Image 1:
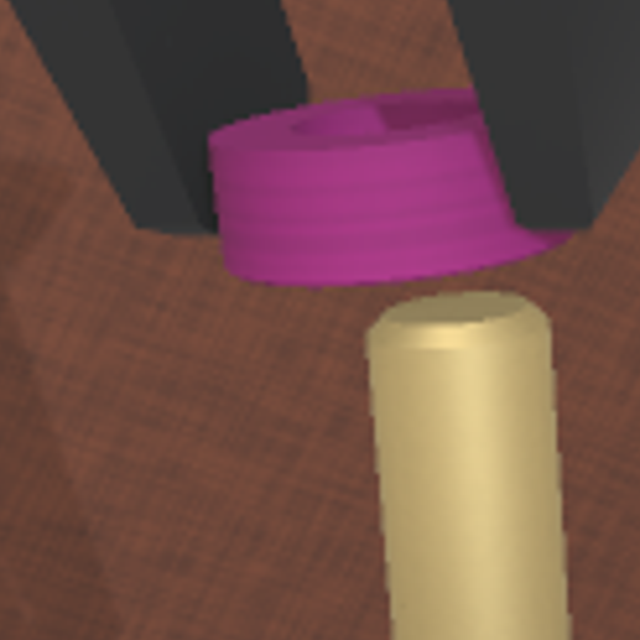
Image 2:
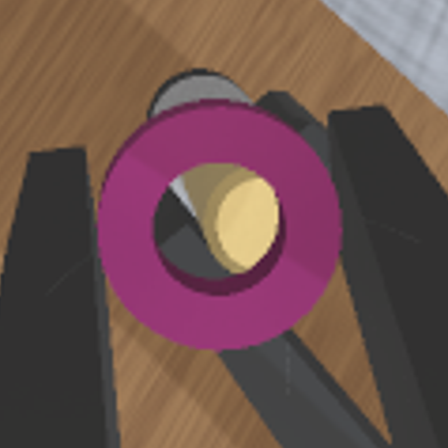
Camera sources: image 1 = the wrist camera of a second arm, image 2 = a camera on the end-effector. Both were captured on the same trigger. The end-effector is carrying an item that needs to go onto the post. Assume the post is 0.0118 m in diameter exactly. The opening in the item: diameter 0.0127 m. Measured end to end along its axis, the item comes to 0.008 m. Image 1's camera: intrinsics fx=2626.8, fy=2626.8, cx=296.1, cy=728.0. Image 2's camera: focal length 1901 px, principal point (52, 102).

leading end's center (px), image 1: (400, 248)
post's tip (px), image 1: (456, 308)
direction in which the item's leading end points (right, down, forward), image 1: [0.12, 0.93, 0.35]
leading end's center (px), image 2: (214, 215)
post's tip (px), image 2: (263, 224)
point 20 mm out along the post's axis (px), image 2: (285, 259)
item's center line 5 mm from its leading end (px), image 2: (217, 223)
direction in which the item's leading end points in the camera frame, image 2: [0.03, -0.10, 0.99]
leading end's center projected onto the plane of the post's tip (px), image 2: (211, 210)
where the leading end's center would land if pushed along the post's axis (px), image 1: (405, 299)
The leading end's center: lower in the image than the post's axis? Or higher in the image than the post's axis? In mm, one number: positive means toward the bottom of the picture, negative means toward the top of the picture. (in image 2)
-1
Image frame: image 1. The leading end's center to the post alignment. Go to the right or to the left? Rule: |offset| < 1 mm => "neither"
right
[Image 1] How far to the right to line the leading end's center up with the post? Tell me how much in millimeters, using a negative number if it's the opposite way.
3
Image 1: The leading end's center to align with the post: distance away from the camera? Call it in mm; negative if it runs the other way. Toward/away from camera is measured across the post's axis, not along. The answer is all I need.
-4
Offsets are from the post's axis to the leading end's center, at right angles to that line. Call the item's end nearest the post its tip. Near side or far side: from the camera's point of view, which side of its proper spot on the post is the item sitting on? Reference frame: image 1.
Far side
